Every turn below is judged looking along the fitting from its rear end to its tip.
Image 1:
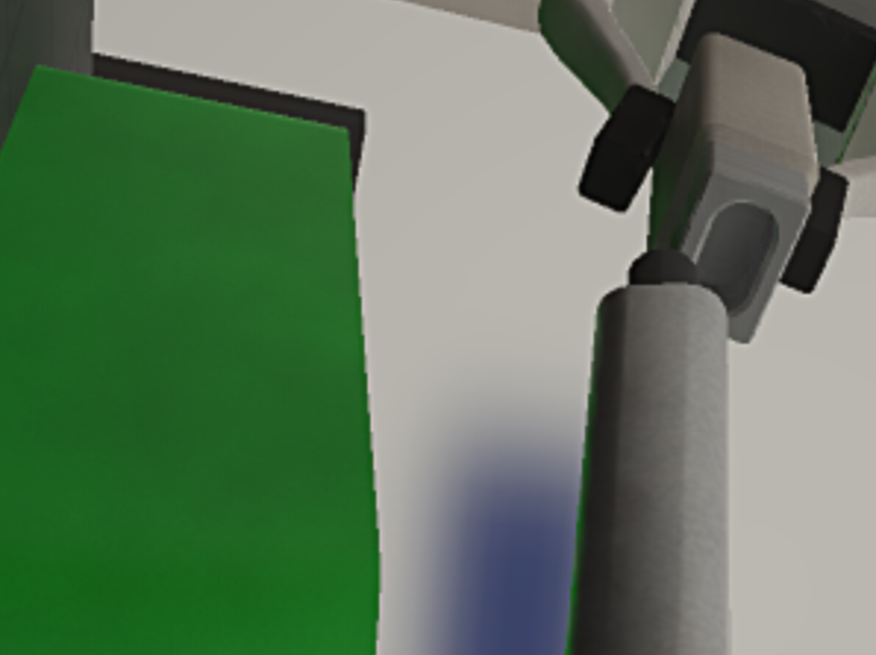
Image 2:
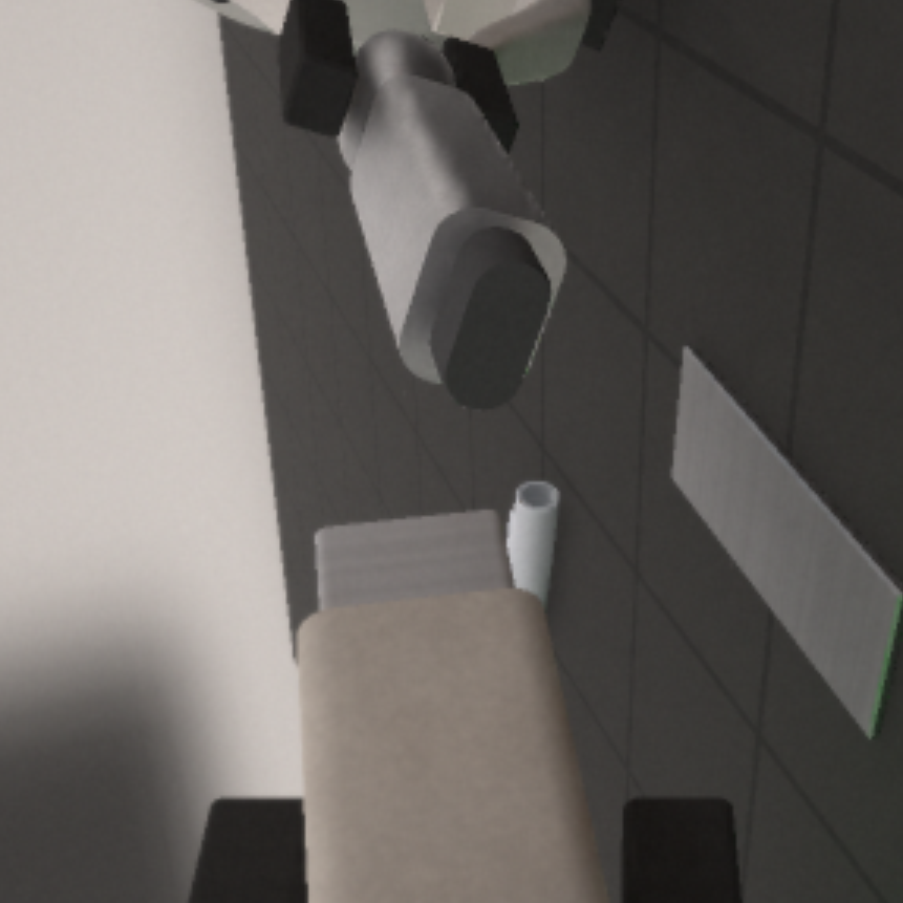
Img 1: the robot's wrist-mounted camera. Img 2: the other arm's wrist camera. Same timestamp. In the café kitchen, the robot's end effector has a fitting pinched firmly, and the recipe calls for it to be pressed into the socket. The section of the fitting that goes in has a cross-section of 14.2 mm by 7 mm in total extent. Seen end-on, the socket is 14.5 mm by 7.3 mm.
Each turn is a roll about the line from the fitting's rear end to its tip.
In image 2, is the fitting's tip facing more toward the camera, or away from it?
Toward
